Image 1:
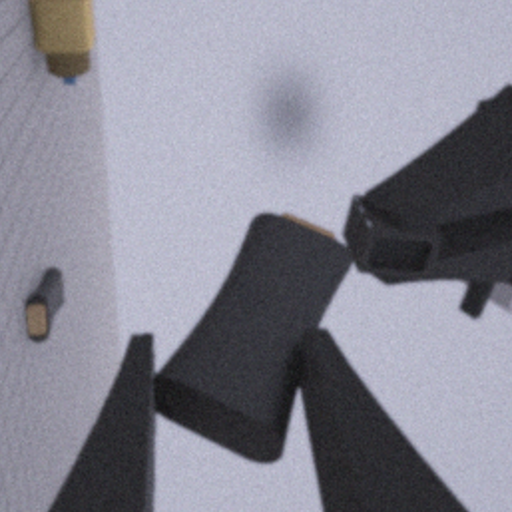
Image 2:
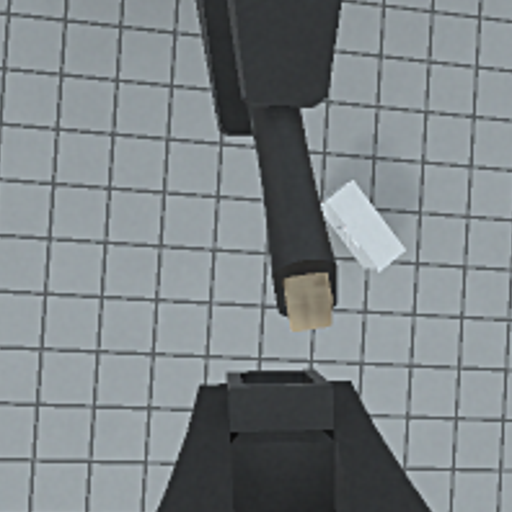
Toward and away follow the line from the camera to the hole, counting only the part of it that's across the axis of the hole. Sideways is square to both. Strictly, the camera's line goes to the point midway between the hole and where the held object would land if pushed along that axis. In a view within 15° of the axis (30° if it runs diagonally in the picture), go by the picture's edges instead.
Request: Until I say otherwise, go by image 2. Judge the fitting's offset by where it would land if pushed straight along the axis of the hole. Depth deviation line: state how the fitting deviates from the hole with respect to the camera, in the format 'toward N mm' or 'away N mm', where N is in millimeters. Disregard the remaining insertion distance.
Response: away 33.8 mm
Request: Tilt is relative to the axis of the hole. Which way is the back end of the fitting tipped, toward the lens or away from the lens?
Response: Away from the lens
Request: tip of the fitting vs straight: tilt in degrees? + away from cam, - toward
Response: -24°
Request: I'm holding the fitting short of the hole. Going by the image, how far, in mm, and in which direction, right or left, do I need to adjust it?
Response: 6.6 mm, left
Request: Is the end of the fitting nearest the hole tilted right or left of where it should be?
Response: right
